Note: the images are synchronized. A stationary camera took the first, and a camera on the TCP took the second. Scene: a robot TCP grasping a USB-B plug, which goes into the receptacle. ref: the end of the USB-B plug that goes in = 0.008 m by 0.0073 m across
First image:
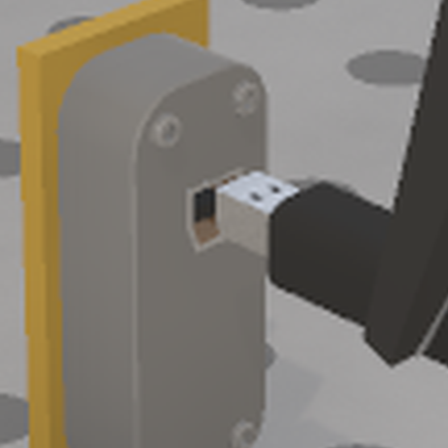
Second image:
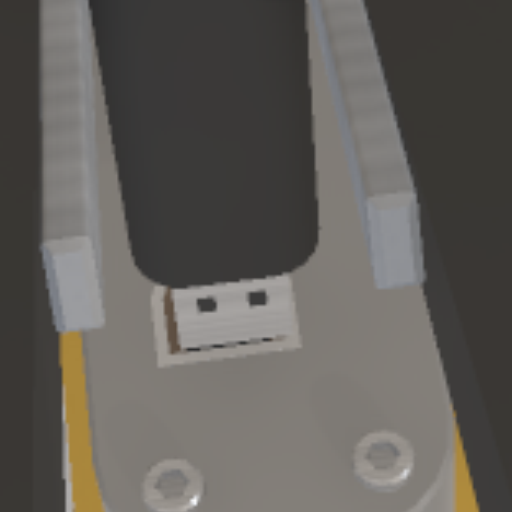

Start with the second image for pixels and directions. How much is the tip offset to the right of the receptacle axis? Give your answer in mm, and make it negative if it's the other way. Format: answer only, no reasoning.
0.6
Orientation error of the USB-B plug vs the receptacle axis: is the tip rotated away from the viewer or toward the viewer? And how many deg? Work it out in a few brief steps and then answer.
Tip at [231, 300]
30 mm back along its center line: [201, 45]
If it were straight, that would be at [194, 46]
The difference has a component of 0.3 px away from the viewer
At about 12.81 px/mm, that's 0.3 / 12.81 = 0.0 mm
Its rear end leans asin(0.0 / 30) = 0° that way
So: 0°
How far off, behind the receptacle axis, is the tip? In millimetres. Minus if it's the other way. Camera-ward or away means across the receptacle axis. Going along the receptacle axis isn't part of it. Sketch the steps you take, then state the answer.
The second image: tip at [231, 300], receptacle at [222, 300]
The first image: tip at [234, 204], receptacle at [214, 211]
Let g be the gap along the axis, d the offset away from the second image's camera, and s the offset to the right in the second image
s ≈ 0.6 mm
In the second image it looks -0.1 mm out along the axis: 0.52 g + 0.85 d = -0.1
In the first image it looks 2.1 mm out along the axis: 0.77 g + 0.36 d - 0.52 s = 2.1
Solving: g = 4.5 mm, d = -2.8 mm
So: -2.8
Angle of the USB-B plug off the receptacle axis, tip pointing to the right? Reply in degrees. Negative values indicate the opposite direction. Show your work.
Tip at [231, 300]
30 mm back along its center line: [201, 45]
If it were straight, that would be at [194, 46]
The difference has a component of 7.4 px to the right
At about 16.15 px/mm, that's 7.4 / 16.15 = 0.5 mm
Its rear end leans asin(0.5 / 30) = 1° that way, so its tip points to the left
So: -1
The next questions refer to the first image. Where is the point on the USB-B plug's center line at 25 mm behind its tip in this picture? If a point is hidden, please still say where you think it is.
[370, 265]
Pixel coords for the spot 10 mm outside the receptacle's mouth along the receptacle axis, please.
[268, 235]
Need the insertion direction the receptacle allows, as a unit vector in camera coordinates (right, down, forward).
[-0.73, -0.36, 0.58]
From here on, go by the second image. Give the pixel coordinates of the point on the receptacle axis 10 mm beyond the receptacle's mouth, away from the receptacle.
[211, 225]
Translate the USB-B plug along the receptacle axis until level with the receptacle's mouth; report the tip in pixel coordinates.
[235, 331]
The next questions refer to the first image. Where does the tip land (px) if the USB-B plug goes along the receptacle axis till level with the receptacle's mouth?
[211, 194]
